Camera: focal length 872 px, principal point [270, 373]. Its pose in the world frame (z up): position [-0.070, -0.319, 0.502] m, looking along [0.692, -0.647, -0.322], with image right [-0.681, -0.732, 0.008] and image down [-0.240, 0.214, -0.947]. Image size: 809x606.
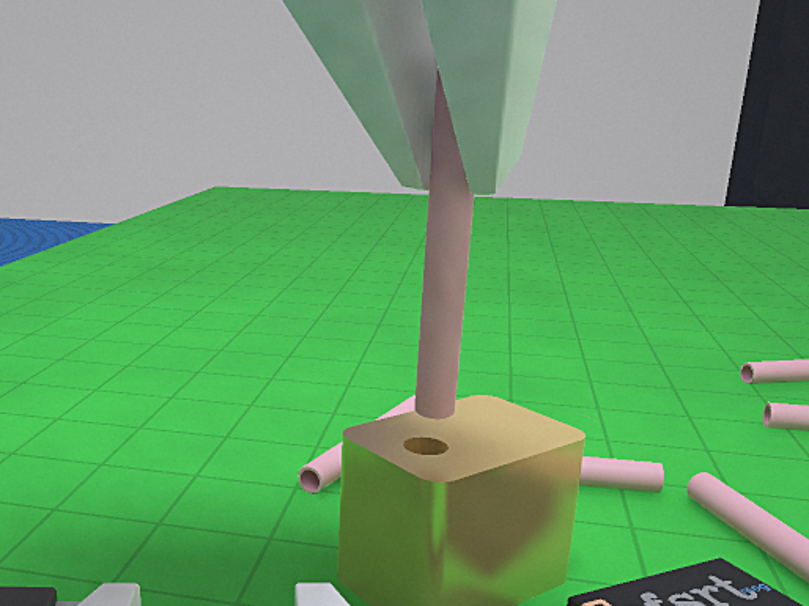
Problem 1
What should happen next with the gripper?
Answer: Swing the gripped tube's top 9° away from the viewer, pivoting on its tip. Move the gripped tube 1 mm to the left and 1 mm toward the viewer. Then slide it straight in.

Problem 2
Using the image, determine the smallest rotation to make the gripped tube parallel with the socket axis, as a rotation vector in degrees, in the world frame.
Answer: [7, 5, 0]

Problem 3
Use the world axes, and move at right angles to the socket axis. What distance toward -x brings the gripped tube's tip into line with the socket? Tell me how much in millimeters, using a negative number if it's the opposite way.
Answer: -1

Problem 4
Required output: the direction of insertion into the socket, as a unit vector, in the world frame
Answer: [0.00, 0.00, -1.00]

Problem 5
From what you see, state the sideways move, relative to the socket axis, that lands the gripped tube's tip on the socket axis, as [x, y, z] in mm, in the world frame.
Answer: [0.7, 1.2, 0.0]
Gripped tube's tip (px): [434, 409]
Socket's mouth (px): [425, 445]
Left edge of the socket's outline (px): [402, 444]
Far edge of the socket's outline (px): [426, 437]
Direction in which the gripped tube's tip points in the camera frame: [0.02, 0.89, 0.46]
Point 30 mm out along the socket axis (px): [436, 297]
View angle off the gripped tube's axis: 61°
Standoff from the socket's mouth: 8 mm
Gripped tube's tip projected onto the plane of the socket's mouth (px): [431, 445]
